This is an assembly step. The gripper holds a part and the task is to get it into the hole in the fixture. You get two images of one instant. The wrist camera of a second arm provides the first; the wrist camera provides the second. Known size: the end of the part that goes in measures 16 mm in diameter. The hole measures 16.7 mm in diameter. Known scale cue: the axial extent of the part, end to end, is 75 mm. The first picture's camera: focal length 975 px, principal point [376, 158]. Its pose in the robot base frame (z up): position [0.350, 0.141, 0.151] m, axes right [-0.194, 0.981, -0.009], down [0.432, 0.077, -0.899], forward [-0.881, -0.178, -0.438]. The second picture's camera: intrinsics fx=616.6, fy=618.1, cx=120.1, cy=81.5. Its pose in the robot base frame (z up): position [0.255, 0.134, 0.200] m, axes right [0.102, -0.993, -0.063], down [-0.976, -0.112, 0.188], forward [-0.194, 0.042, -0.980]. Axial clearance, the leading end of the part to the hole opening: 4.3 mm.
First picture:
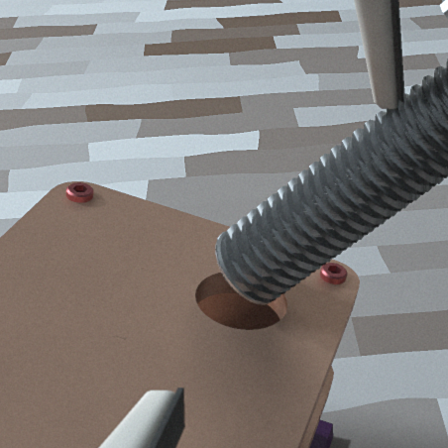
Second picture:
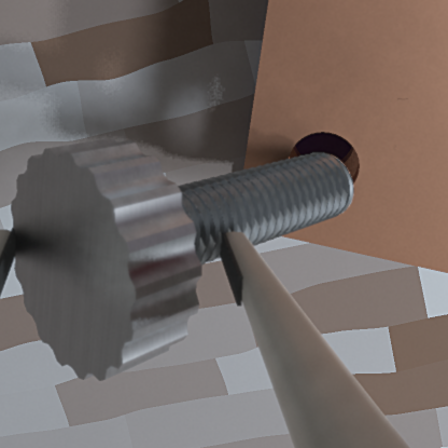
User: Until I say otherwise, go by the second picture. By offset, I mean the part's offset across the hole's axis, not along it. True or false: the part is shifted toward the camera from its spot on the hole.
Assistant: False
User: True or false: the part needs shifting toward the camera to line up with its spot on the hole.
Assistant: True
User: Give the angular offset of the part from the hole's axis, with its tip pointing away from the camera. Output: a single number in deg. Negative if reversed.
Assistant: 4.8
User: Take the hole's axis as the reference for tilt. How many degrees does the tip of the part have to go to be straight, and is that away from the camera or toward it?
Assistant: 4.8°, toward the camera
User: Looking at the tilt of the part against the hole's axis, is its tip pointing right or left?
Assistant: right
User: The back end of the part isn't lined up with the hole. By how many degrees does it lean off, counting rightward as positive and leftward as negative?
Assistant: -34.3°
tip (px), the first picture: [245, 268]
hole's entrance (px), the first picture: [241, 299]
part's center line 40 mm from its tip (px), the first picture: [410, 146]
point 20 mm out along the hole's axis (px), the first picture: [261, 207]
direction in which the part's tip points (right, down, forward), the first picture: [-0.74, 0.55, 0.39]
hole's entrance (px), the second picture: [323, 164]
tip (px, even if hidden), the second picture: [326, 184]
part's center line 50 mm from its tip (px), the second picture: [174, 229]
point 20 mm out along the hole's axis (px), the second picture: [324, 190]
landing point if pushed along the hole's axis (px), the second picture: [325, 178]
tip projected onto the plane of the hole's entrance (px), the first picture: [241, 287]
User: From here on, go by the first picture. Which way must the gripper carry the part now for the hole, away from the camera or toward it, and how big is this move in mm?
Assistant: Toward the camera, 3.6 mm.
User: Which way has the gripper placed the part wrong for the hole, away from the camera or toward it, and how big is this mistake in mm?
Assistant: Away from the camera, 3.6 mm.
